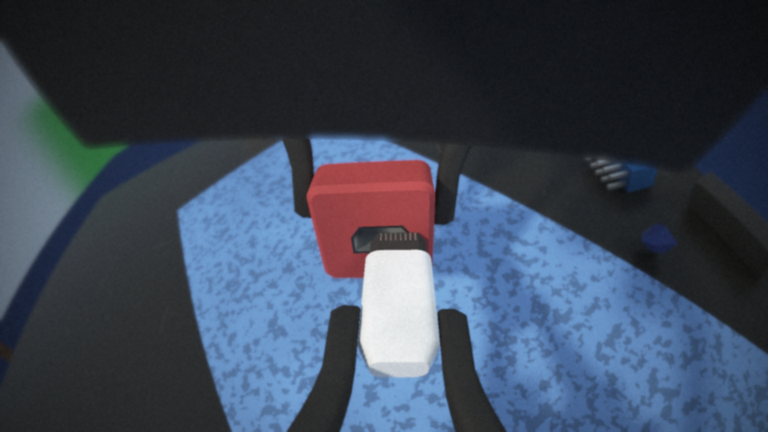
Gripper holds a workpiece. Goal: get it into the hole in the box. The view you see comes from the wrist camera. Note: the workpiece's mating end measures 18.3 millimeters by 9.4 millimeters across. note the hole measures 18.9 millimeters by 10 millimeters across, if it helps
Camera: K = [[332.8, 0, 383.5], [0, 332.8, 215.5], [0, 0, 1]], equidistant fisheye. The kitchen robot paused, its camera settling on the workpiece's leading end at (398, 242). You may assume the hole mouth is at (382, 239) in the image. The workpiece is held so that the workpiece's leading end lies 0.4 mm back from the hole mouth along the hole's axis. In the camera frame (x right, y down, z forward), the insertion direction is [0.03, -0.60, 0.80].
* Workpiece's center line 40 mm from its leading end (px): (398, 347)
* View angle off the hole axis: 41°
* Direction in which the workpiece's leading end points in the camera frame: [0.03, -0.60, 0.80]
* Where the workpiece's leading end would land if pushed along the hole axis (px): (398, 242)
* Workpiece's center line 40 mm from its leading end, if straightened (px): (398, 347)
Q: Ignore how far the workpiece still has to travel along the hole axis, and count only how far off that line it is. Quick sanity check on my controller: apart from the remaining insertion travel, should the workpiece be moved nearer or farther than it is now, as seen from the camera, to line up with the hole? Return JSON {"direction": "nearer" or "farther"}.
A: {"direction": "nearer"}
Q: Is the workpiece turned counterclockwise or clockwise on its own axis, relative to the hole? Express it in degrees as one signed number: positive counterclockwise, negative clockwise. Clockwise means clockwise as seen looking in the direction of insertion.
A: -1
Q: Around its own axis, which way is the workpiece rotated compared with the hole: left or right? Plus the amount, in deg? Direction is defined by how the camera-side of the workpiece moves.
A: Right, 1°
